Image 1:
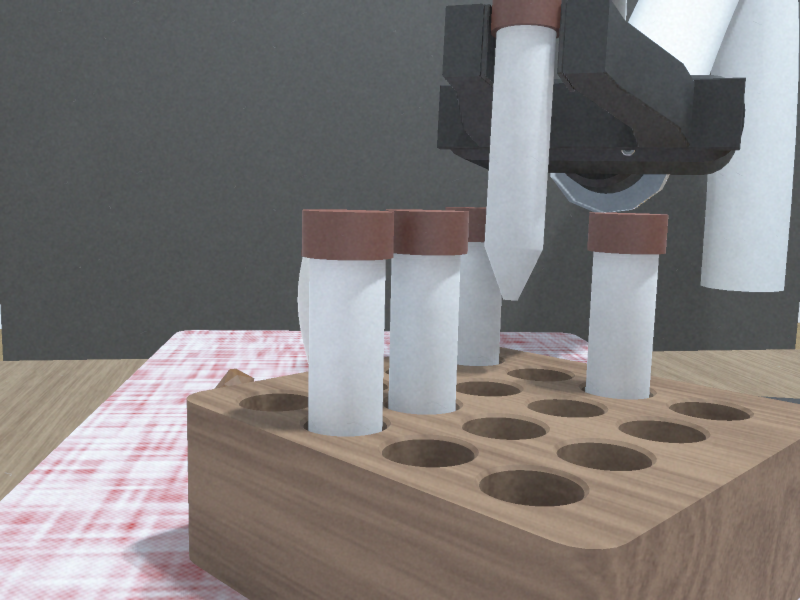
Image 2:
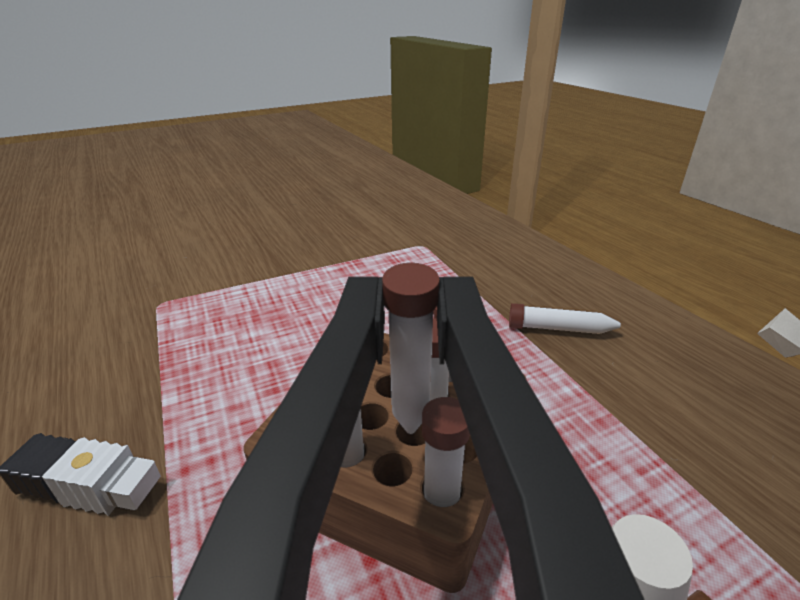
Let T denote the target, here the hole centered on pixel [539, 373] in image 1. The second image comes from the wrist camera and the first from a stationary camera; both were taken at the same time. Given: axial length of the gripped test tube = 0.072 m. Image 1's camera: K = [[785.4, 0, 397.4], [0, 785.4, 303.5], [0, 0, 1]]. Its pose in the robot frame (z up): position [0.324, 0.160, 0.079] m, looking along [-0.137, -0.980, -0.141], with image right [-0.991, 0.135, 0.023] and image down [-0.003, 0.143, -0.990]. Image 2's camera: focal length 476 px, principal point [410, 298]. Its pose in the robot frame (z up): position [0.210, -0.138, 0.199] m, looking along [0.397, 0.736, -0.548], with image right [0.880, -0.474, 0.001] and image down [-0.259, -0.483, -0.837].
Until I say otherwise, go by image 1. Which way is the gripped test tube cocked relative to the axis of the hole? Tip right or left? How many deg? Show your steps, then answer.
Tip at [510, 299]
50 mm back along its center line: [522, 92]
If it were straight, that would be at [519, 90]
The difference has a component of 3.1 px right
At about 4.24 px/mm, that's 3.1 / 4.24 = 0.7 mm
Its upper end leans asin(0.7 / 50) = 1° that way, so its tip points left
=> left, 1 deg

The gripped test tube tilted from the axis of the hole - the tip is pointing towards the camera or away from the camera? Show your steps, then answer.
Tip at [510, 299]
50 mm back along its center line: [522, 92]
If it were straight, that would be at [519, 90]
The difference has a component of 1.9 px away from the camera
At about 0.54 px/mm, that's 1.9 / 0.54 = 3.5 mm
Its upper end leans asin(3.5 / 50) = 4° that way, so its tip points towards the camera
=> towards

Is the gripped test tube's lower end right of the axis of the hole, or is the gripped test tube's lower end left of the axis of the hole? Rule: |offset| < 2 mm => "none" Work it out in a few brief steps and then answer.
Tip at [510, 299], hole at [539, 373]
Gap along the axis ≈ 18.4 mm
Pushed straight in, it lands at [507, 373]
Its miss has a component of 32.0 px left
Scale that way ≈ 4.07 px/mm
Offset = 32.0 / 4.07 = 7.9 mm
=> left

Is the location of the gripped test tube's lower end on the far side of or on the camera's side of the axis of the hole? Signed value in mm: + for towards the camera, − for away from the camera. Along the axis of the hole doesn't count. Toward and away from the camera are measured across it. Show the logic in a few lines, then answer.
Image 1: tip at [510, 299], hole at [539, 373]
Image 2: tip at [410, 430], hole at [392, 468]
Let g be the gap along the axis, d the offset away from image 1's camera, and s the offset to the right in image 1
s ≈ -7.9 mm
In image 1 it looks 17.4 mm out along the axis: 0.98 g + 0.22 d = 17.4
In image 2 it looks 13.7 mm out along the axis: 0.6 g - 0.79 d - 0.11 s = 13.7
Solving: g = 18.3 mm, d = -2.4 mm
=> 2.4
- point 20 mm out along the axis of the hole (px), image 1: [543, 293]
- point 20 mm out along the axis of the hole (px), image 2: [391, 434]
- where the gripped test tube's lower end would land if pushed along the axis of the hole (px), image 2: [410, 460]

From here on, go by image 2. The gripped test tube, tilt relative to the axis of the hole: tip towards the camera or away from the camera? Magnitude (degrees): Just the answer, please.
away, 4 deg
